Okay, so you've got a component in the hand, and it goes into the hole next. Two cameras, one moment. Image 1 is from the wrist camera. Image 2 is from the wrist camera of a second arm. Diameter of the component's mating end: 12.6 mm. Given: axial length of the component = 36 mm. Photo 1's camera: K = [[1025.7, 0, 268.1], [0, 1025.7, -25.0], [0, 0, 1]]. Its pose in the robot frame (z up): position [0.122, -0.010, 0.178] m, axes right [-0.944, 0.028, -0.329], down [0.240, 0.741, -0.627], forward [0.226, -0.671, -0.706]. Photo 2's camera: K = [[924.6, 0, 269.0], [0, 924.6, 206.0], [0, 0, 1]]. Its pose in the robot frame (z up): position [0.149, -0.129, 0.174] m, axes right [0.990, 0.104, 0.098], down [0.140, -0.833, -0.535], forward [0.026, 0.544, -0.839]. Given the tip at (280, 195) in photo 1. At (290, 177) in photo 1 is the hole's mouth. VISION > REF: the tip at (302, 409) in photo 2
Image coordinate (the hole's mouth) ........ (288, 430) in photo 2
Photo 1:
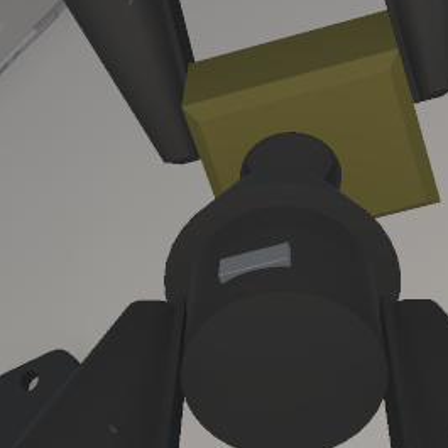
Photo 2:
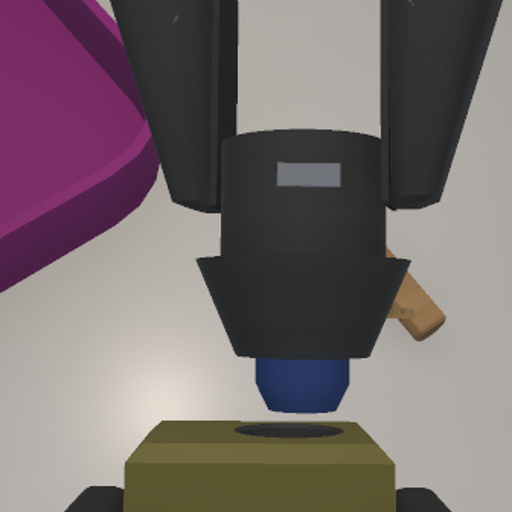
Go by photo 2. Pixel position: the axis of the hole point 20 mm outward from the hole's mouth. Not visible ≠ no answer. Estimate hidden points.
(289, 277)
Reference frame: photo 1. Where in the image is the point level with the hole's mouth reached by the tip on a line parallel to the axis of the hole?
(280, 186)
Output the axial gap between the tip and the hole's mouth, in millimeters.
2.6 mm
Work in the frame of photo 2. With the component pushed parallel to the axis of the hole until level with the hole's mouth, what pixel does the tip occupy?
(302, 429)
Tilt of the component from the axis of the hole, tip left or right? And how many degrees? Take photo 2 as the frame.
0°
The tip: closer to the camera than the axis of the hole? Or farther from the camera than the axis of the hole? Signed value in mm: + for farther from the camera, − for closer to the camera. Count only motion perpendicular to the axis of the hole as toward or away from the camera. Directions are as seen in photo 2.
1.1
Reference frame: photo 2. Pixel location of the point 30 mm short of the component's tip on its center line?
(303, 185)
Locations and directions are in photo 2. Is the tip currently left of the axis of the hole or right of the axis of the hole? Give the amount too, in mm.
right, 1.8 mm
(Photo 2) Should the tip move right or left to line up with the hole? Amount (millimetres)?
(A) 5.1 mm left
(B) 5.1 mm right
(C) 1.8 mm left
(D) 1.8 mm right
C
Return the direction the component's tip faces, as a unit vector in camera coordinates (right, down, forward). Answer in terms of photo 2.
[-0.01, 0.99, -0.11]
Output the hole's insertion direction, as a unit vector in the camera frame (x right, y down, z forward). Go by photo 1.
[0.00, -0.35, 0.94]
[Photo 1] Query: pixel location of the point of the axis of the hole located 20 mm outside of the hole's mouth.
(294, 263)
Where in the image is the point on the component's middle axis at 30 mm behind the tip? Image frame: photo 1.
(283, 342)
